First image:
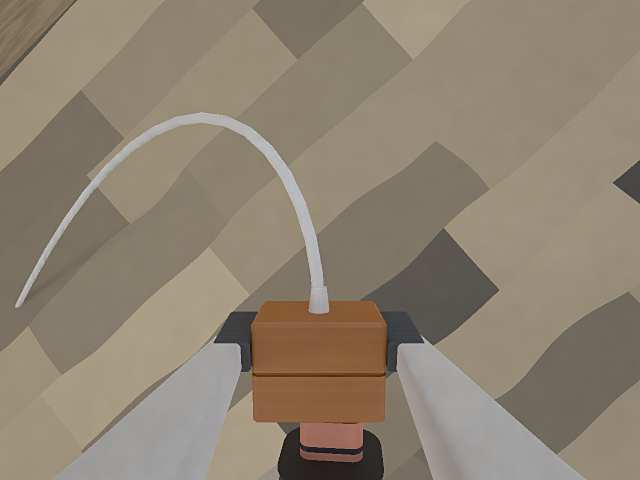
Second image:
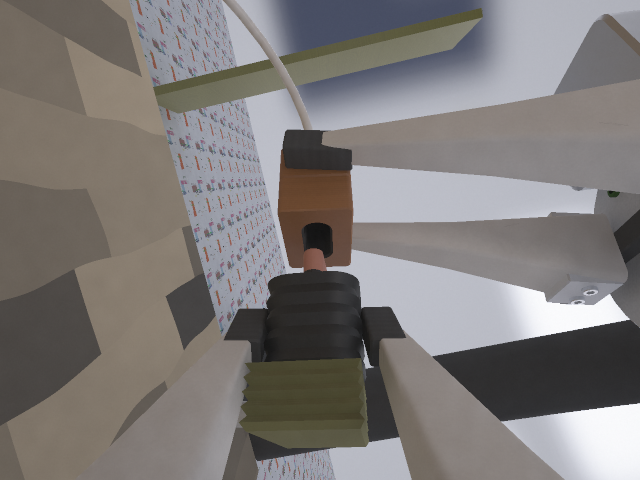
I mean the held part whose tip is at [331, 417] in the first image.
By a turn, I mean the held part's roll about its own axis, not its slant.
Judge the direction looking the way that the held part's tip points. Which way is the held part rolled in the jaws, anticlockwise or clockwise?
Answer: Anticlockwise
